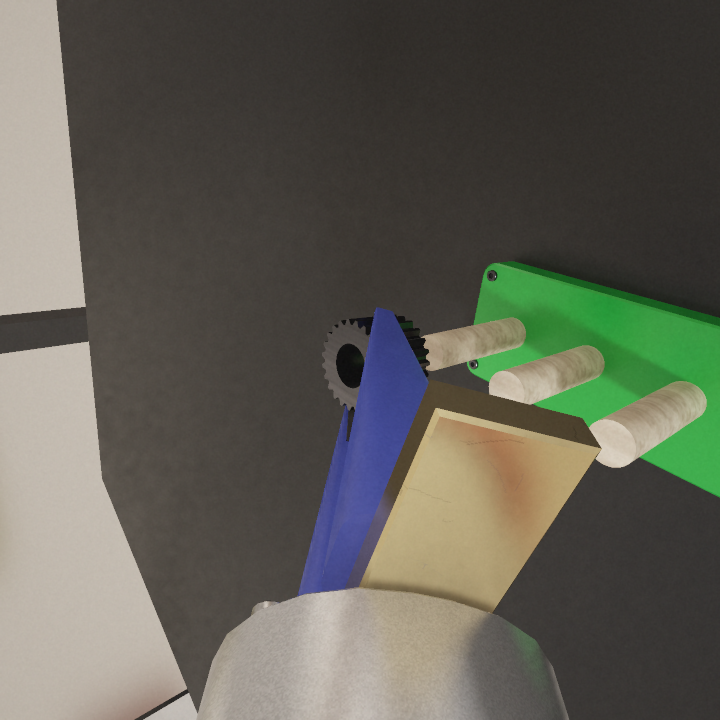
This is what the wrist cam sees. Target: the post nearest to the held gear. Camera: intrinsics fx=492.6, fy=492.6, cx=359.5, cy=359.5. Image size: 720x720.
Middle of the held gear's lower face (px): (397, 357)
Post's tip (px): (429, 353)
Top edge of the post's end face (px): (425, 335)
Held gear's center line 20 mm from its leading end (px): (352, 365)
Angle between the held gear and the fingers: 50°
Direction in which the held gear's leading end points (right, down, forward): [0.75, -0.13, 0.65]
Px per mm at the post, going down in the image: 2.8
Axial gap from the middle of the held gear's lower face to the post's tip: 16.2 mm
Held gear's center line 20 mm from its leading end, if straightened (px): (350, 368)
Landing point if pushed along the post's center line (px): (429, 349)
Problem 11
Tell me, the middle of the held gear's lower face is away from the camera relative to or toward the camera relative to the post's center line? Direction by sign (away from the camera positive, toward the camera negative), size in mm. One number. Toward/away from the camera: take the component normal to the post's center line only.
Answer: -0.7
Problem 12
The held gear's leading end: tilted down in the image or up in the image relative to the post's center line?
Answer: Down
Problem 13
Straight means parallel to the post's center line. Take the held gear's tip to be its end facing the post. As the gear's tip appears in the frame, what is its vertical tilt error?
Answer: Tip tilted down
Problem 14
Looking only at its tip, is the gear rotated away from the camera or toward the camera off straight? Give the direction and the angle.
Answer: Away from the camera, 4°
